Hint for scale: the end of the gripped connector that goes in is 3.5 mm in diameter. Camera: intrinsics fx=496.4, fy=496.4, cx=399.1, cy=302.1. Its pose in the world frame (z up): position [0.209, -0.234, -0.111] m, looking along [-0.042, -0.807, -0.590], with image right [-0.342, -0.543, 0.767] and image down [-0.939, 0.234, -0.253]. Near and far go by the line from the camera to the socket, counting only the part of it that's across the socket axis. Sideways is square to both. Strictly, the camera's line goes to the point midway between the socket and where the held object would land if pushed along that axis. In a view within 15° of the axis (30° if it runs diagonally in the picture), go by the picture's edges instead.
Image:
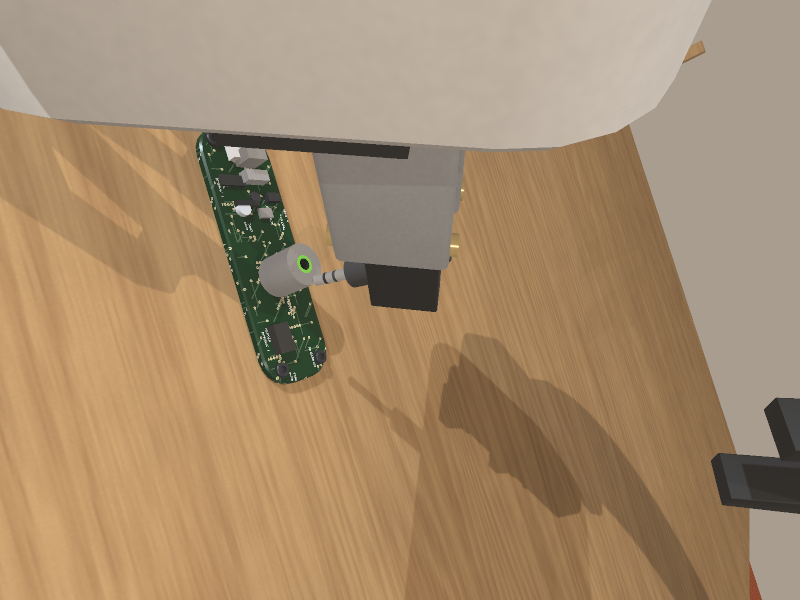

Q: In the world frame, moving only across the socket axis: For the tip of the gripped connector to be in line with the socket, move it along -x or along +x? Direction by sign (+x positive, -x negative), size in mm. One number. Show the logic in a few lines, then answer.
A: Move down in the image ≈ -6.1 mm, along [-0.99, -0.11, 0.00]
Move farther from the camera ≈ 6.5 mm, along [0.11, -0.99, 0.00]
x: -6.1 × -0.99 + 6.5 × 0.11 = 6.8 mm
Answer: 6.8

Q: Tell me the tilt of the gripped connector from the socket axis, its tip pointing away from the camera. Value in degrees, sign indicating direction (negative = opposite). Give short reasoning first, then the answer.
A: If it were straight, the gripped connector would be seen about 46° from end-on
It's seen about 54° from end-on
Its tail end leans 54 - 46 = 8° farther from the camera, so its tip points closer to the camera
Answer: -8

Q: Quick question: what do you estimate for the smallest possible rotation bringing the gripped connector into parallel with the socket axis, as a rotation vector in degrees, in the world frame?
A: [-8, 8, 0]

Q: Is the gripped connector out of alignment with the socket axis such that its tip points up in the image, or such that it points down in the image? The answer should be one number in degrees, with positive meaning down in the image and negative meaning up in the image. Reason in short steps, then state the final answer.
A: Tip at [315, 280]
10 mm back along its center line: [341, 274]
If it were straight, that would be at [337, 271]
The difference has a component of 4.9 px down in the image
At about 3.34 px/mm, that's 4.9 / 3.34 = 1.5 mm
Its tail end leans asin(1.5 / 10) = 9° that way, so its tip points up in the image
Answer: -9

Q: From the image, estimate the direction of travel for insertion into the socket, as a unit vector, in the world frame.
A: [0.00, 0.00, -1.00]

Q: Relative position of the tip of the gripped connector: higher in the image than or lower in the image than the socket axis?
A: lower

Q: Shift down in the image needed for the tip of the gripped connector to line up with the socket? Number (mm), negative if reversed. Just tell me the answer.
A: -6.1

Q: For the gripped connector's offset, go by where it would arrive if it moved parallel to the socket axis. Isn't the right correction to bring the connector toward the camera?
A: No

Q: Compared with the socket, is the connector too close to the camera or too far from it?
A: Too close
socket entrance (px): [304, 264]
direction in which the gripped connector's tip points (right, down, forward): [-0.88, 0.16, 0.46]
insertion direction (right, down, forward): [-0.77, 0.25, 0.59]

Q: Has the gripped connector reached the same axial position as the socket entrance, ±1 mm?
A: no
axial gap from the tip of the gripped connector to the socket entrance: 7.5 mm
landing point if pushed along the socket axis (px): [299, 287]
